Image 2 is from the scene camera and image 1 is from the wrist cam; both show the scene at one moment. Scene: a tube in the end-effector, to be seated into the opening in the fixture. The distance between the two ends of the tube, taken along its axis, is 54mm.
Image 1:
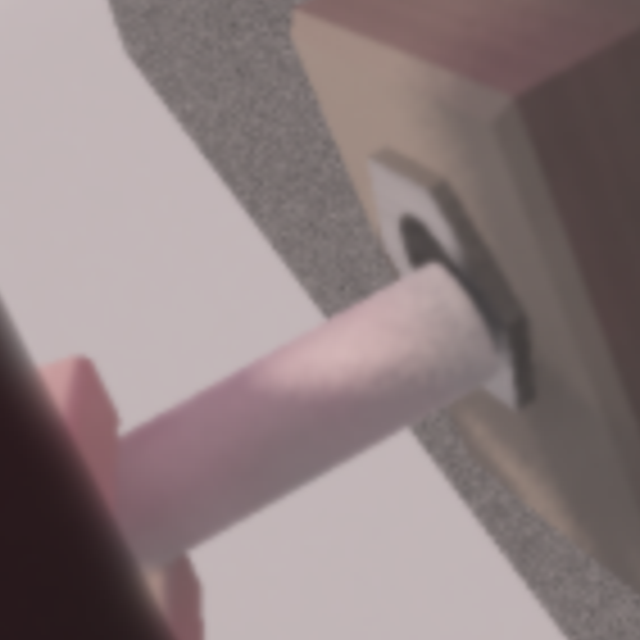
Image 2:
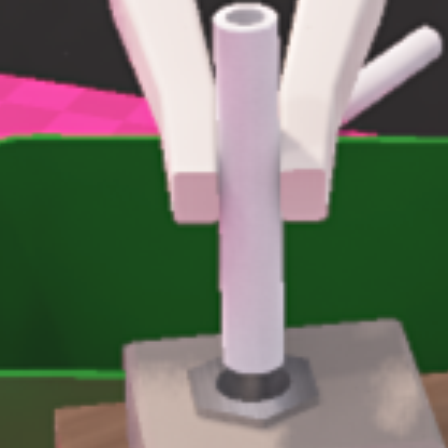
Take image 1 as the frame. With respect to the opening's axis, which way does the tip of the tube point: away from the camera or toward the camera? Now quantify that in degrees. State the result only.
0 degrees
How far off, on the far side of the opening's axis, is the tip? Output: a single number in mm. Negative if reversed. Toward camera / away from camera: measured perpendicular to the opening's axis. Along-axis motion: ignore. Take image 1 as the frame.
-4.0
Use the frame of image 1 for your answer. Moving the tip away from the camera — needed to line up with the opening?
Yes
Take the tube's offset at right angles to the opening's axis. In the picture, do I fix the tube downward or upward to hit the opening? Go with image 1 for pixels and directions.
Fix it upward in the picture.
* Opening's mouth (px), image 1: (441, 283)
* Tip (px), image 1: (462, 320)
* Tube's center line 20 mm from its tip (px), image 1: (203, 465)
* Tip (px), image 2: (253, 358)
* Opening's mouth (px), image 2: (253, 382)
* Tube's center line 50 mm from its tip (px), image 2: (246, 43)
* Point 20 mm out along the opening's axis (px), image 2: (250, 259)
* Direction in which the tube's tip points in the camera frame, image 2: [0.02, 0.91, 0.41]
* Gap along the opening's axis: 1.1 mm
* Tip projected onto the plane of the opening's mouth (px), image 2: (254, 364)
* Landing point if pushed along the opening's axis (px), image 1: (475, 312)
